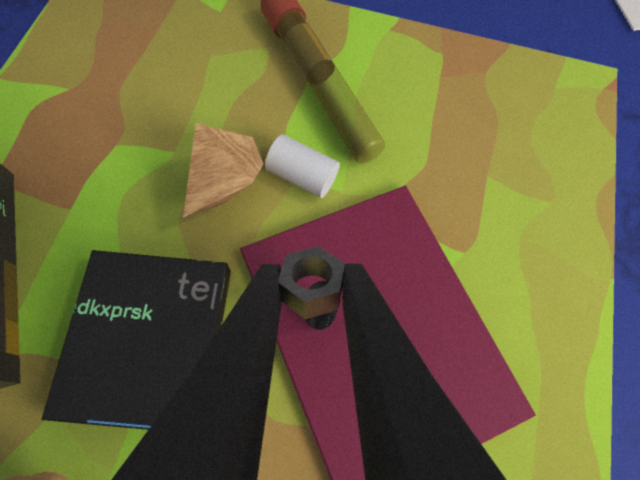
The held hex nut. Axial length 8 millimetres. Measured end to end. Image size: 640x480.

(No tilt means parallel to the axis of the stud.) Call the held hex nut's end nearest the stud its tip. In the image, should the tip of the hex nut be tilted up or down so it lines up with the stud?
up

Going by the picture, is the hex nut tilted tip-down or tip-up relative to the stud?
tip-down

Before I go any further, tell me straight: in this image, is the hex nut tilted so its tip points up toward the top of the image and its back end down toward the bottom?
No

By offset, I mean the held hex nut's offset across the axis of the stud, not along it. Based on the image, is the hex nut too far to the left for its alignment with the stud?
Yes

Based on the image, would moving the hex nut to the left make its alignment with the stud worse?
Yes

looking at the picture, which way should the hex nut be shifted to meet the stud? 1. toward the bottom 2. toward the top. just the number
1
